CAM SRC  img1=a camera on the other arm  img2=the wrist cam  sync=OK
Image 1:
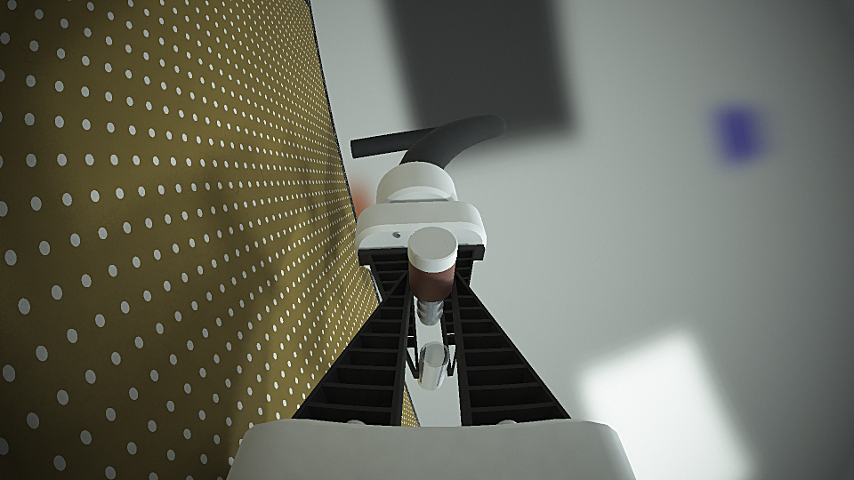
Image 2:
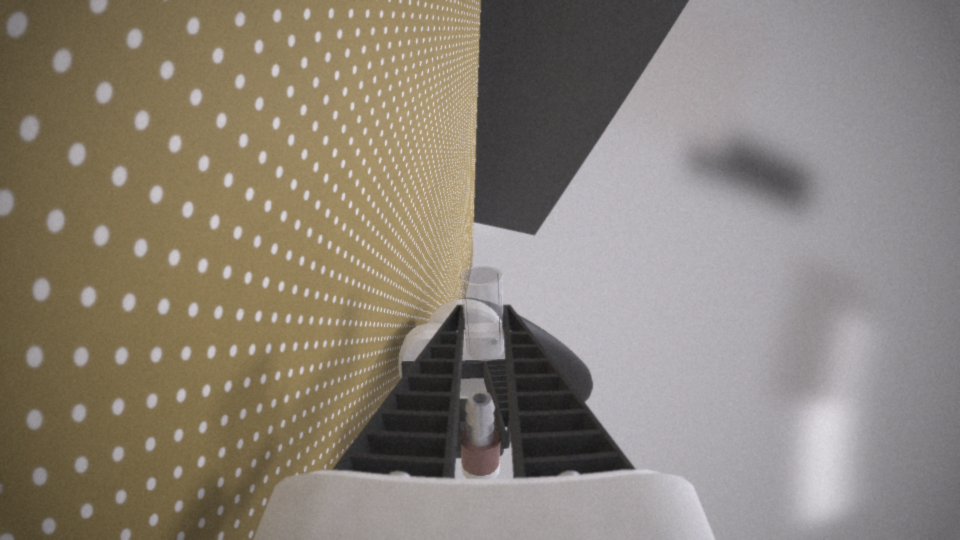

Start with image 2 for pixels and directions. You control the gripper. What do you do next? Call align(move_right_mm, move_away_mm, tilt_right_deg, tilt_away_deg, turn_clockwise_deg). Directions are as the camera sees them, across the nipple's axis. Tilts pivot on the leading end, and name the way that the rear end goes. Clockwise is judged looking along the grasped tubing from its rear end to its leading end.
align(-2.5, -12.3, 3, 2, 0)
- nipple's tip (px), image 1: [429, 317]
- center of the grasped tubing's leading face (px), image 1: [435, 354]
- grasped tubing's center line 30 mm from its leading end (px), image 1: [430, 375]
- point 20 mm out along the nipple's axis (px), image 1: [428, 337]
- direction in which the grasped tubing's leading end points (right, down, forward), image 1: [0.08, -0.70, -0.71]
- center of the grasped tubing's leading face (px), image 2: [485, 349]
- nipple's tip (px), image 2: [479, 398]
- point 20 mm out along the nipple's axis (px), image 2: [479, 362]
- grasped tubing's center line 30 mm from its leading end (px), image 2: [481, 289]
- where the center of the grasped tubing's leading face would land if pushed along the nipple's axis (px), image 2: [485, 379]
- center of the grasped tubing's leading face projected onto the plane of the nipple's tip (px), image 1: [436, 337]
